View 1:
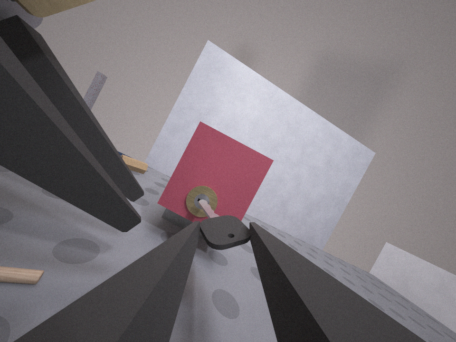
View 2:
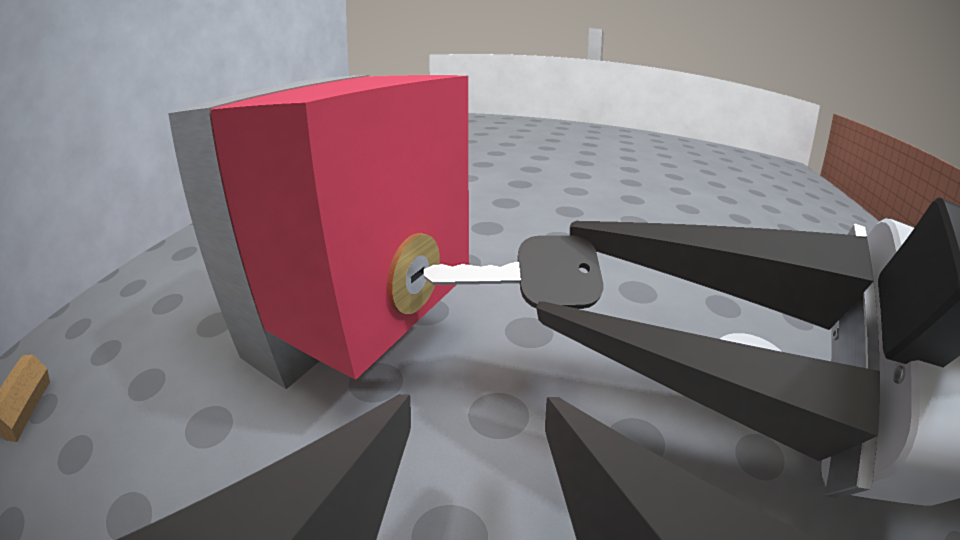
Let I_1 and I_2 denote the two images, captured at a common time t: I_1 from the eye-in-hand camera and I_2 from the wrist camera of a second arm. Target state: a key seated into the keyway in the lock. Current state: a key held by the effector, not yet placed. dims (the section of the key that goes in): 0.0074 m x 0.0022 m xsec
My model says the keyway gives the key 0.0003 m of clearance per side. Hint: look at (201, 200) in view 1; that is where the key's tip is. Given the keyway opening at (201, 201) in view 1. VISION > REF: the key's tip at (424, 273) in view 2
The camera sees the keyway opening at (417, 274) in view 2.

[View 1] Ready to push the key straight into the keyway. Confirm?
No. Swing the key's back end 26.1° to the left and 12.7° toward the top of the picture, pivoting on its tip. Twist it 26.9° clockwise, as seen from its back end. Move the key 0.001 m toward the bottom of the picture. Then push it straight in.
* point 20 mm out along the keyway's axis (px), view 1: (198, 207)
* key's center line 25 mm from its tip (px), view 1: (212, 214)
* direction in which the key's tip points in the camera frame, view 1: [-0.44, -0.24, 0.87]
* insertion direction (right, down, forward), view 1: [0.00, -0.02, 1.00]
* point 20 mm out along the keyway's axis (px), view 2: (470, 290)
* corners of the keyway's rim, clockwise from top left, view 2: (410, 276), (424, 266), (424, 273), (411, 283)
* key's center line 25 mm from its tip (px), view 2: (500, 272)
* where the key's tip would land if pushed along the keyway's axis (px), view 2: (417, 271)
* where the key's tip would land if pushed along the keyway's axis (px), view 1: (202, 200)
